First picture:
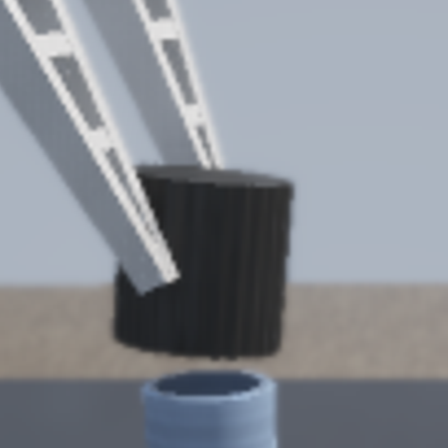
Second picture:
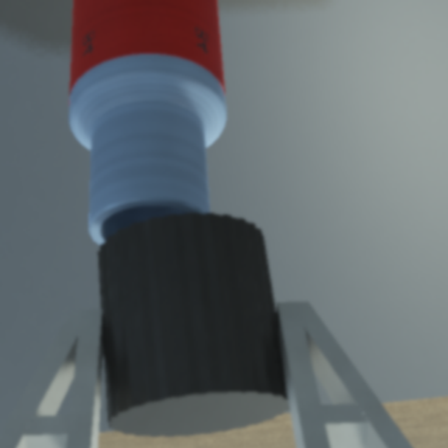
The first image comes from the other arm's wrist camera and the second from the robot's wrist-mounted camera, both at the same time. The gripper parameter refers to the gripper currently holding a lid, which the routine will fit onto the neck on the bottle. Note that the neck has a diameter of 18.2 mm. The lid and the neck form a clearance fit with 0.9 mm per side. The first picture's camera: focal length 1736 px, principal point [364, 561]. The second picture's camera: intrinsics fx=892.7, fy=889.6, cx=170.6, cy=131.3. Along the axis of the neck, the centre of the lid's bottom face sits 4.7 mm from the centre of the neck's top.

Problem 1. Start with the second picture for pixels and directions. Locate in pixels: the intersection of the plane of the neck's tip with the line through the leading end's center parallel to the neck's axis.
[179, 219]
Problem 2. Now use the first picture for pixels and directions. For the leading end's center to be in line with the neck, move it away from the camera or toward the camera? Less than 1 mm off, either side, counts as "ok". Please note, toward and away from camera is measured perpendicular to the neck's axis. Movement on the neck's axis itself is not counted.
Toward
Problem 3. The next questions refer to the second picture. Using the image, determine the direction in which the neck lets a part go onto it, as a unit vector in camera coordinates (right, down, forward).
[-0.03, -0.82, 0.58]
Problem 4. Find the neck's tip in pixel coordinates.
[150, 230]
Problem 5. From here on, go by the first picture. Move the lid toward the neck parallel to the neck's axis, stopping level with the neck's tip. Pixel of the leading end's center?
[198, 375]
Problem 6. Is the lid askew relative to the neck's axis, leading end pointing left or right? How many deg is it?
Left, 6 degrees
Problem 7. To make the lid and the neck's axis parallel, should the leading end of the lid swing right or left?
Right
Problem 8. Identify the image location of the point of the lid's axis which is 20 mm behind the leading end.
[206, 200]
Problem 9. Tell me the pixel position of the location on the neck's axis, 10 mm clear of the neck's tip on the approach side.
[205, 313]
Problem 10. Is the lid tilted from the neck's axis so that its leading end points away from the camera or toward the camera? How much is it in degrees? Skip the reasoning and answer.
Toward, 1 degree
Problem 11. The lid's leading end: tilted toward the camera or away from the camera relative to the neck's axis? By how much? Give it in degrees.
Toward, 1 degree
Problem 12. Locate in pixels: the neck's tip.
[208, 383]
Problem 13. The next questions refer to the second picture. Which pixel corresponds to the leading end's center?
[181, 248]
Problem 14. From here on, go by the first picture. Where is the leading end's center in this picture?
[197, 342]
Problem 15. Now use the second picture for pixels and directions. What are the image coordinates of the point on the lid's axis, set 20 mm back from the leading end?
[196, 388]
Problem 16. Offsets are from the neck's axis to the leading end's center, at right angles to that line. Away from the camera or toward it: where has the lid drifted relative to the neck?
Toward it
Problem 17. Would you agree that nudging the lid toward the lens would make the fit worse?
Yes
